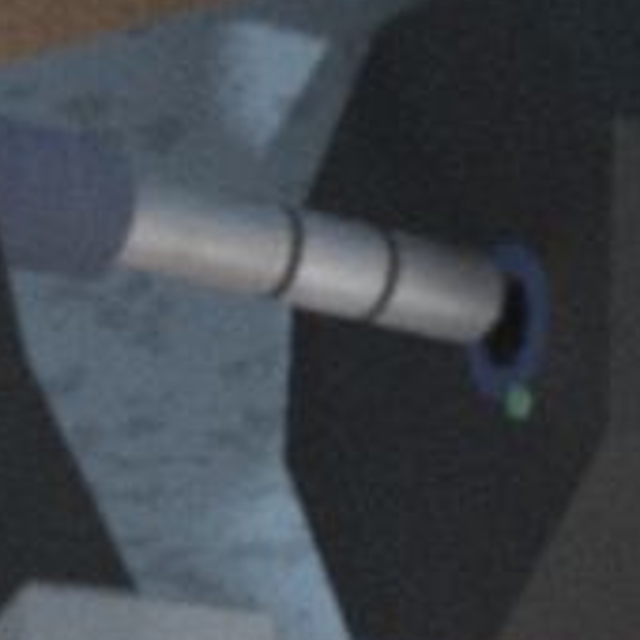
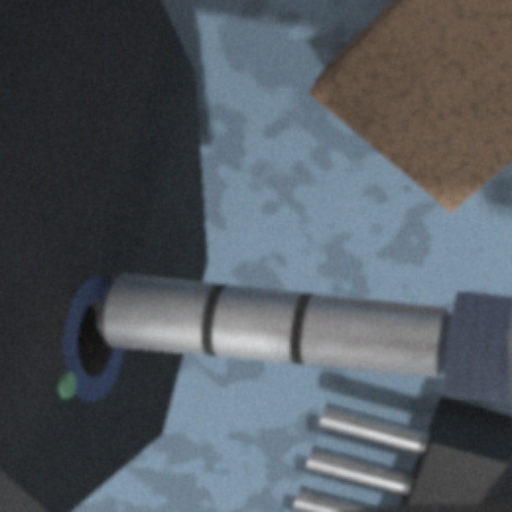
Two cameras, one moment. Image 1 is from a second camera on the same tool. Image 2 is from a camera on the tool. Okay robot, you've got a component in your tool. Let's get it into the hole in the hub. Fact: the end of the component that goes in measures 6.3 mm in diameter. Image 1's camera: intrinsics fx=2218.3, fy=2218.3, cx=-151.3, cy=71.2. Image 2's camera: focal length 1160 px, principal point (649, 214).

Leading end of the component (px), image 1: (483, 299)
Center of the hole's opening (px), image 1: (505, 321)
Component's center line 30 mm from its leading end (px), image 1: (100, 212)
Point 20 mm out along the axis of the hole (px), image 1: (233, 285)
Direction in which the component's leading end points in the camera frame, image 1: [0.93, 0.22, 0.30]
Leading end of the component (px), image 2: (107, 308)
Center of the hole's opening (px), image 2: (95, 338)
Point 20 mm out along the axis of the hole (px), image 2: (327, 338)
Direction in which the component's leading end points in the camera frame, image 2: [-0.99, -0.11, -0.07]
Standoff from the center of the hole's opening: 0.4 mm
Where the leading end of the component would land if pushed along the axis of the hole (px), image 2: (102, 308)
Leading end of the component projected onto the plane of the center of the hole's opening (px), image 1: (489, 299)
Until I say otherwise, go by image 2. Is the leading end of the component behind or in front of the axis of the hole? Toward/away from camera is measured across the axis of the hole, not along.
Behind
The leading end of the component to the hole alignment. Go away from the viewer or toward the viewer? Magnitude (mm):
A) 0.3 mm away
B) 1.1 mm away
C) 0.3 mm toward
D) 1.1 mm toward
D
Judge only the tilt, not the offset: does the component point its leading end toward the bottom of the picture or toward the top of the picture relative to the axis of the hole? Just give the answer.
Up
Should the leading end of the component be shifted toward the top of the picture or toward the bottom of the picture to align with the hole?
Down
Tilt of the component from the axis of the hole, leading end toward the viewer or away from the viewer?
Toward
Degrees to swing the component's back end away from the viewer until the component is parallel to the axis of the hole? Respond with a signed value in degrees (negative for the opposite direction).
-5
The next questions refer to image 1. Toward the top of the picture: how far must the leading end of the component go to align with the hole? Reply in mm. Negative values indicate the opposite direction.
-1.3
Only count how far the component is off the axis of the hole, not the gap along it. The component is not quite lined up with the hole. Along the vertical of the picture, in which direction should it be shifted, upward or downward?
Downward
